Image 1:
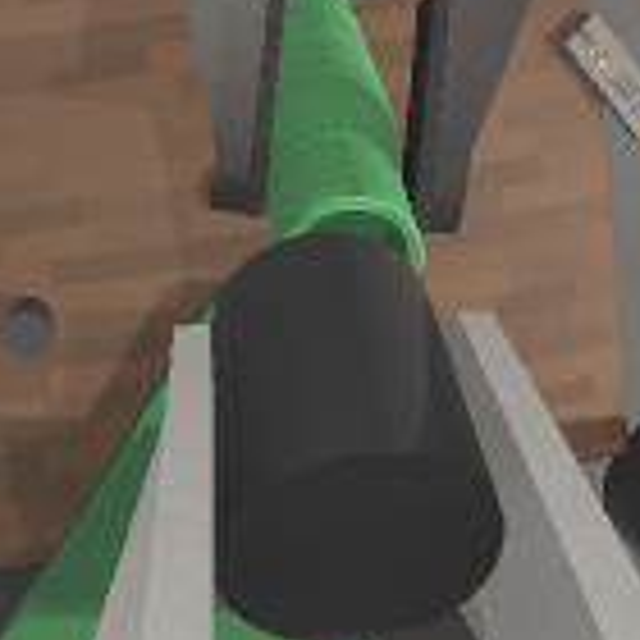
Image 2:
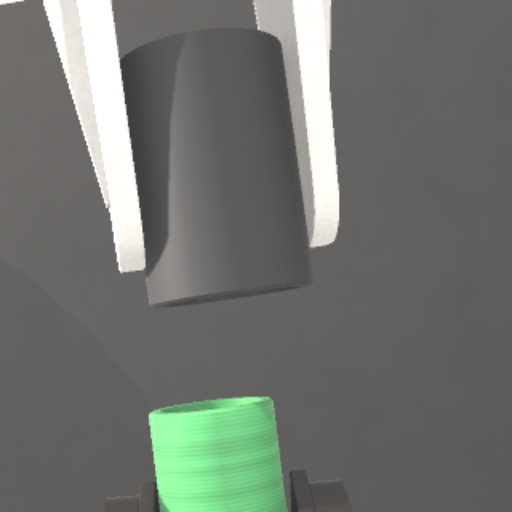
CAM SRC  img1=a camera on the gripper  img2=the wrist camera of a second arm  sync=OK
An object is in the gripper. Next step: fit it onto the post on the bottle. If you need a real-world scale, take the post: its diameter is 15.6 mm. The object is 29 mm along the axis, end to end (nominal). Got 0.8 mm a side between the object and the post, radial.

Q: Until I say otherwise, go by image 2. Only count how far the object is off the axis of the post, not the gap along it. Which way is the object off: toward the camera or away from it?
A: Toward the camera, 0.9 mm.
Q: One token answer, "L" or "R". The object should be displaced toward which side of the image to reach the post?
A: L
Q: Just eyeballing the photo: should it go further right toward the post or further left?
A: It should go further left.
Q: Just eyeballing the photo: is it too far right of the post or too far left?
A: It's too far right.
